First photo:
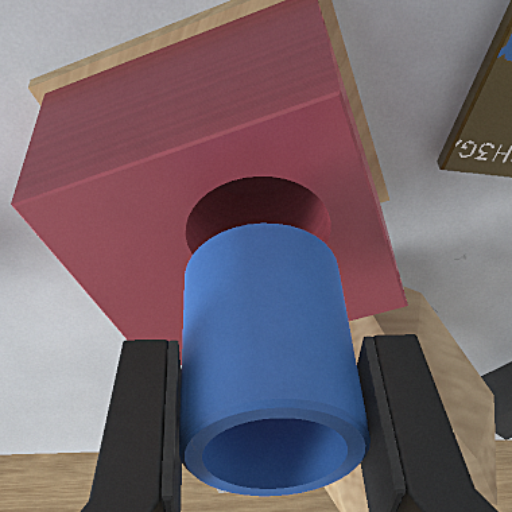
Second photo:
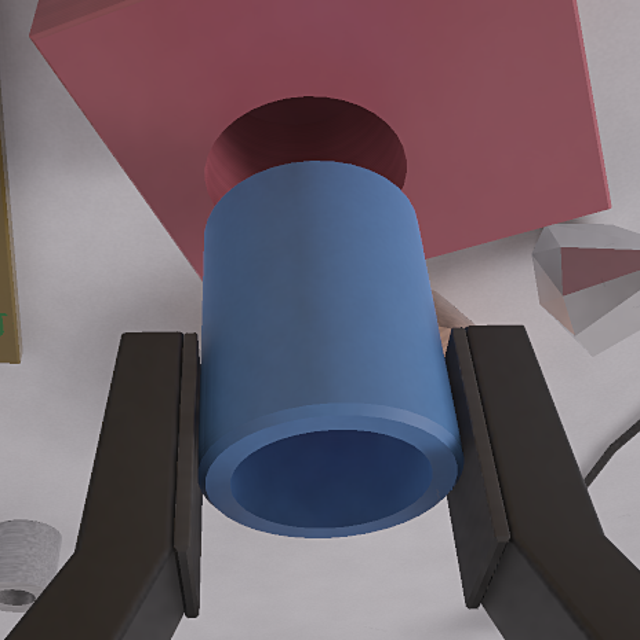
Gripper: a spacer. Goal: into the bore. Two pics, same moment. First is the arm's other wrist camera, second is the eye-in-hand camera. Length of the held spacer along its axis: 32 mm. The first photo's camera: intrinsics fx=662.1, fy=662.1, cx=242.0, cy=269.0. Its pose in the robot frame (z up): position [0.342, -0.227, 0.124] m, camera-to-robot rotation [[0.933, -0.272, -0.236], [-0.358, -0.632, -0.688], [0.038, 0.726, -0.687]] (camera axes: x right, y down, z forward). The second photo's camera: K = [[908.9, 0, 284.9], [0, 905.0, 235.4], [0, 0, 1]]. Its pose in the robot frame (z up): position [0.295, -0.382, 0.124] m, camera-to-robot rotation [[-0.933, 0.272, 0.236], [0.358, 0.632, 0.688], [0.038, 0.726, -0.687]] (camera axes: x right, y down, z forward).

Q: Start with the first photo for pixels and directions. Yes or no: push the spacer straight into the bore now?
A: Yes. It's lined up and straight, so guide it straight in.
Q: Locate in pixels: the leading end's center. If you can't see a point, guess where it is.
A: (261, 280)
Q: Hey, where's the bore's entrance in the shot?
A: (258, 233)
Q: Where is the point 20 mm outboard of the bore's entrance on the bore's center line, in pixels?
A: (265, 320)
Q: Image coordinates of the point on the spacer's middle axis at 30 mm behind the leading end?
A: (273, 442)
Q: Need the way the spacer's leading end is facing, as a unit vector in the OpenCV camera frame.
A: [-0.04, -0.72, 0.69]
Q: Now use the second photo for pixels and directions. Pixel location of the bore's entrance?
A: (306, 176)
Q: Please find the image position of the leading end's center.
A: (311, 240)
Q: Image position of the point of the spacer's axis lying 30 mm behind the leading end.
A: (329, 464)
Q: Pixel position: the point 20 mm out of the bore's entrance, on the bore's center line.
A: (315, 296)
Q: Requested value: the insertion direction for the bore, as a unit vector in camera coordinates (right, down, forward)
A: [-0.04, -0.73, 0.69]
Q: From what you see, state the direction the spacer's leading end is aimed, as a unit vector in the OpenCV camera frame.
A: [-0.04, -0.73, 0.68]
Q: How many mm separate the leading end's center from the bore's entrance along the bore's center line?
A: 11 mm
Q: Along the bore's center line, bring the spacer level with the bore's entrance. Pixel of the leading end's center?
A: (306, 176)
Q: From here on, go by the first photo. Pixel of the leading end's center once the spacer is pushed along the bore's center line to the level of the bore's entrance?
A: (258, 233)
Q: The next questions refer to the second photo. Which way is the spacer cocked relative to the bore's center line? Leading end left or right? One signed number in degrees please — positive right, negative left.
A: 0
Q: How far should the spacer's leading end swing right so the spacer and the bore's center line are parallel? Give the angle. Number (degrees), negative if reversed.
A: 0
